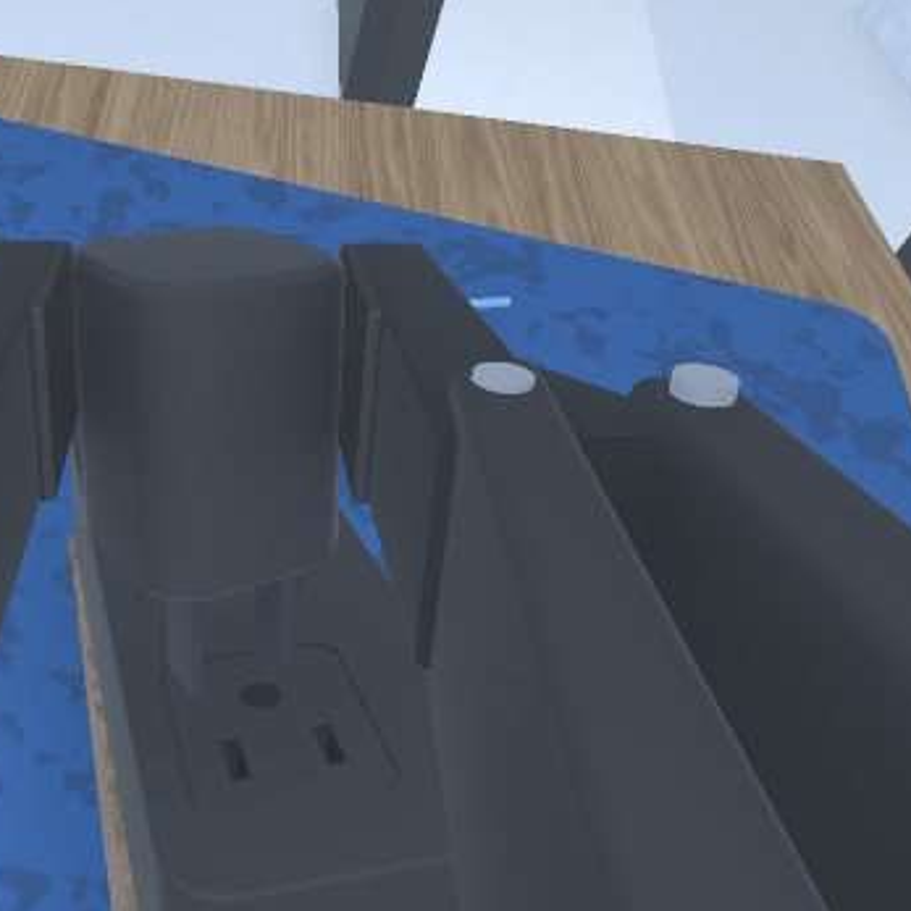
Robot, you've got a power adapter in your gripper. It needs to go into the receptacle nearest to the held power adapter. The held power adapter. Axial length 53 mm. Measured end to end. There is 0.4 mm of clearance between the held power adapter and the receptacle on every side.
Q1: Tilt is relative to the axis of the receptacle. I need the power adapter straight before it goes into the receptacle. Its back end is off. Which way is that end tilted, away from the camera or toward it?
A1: Away from the camera.

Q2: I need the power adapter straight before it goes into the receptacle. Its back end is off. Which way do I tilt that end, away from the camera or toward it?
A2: Toward the camera.

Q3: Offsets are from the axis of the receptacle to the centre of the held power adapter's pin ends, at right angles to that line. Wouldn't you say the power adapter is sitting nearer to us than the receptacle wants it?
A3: No

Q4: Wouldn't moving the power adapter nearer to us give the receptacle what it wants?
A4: Yes

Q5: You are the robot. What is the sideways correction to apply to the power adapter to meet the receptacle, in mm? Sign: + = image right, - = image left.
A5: +8.4 mm

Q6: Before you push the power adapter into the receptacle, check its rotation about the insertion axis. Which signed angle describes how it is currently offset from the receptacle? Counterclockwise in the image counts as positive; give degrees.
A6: +17°
